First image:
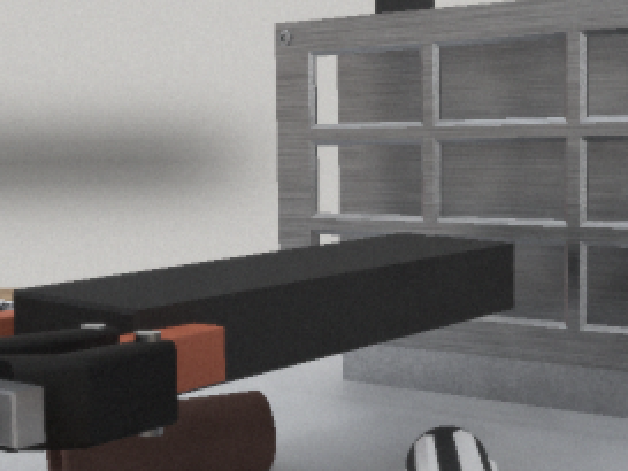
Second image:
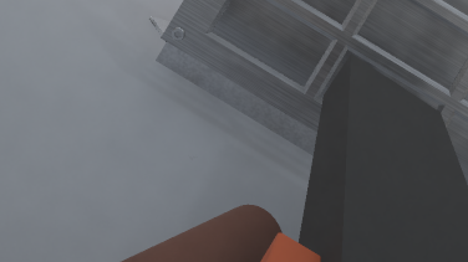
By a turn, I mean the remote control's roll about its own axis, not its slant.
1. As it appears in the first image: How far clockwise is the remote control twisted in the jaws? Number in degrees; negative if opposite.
2

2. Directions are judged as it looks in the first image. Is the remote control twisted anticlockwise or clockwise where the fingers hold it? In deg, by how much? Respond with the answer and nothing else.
2 degrees clockwise

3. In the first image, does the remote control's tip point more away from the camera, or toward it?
away

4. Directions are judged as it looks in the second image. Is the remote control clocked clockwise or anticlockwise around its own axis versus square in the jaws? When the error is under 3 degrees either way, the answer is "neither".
neither

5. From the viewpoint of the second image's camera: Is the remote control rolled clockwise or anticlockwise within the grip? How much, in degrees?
2 degrees clockwise
